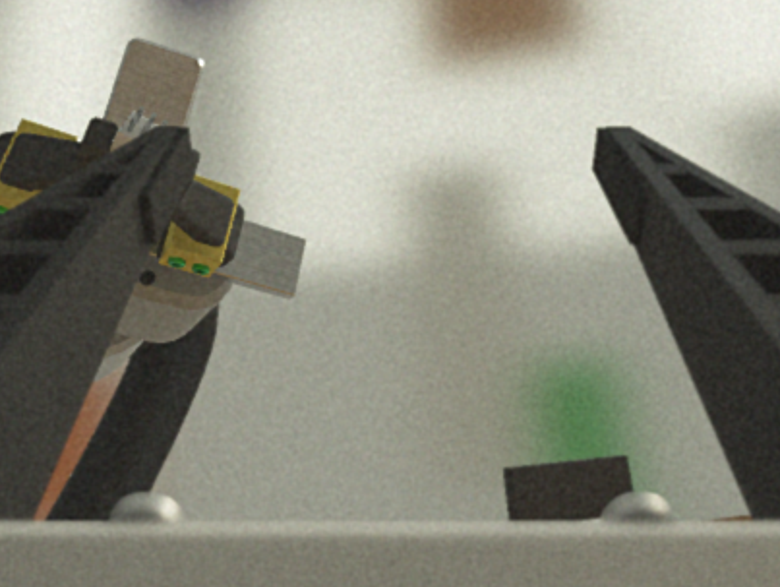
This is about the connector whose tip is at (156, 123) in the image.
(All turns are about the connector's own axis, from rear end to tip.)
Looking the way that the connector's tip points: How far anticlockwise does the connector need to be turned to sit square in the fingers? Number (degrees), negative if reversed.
-12
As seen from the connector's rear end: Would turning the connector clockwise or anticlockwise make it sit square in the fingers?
clockwise
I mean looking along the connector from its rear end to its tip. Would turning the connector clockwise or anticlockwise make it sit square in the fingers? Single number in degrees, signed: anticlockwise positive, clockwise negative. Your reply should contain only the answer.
-12
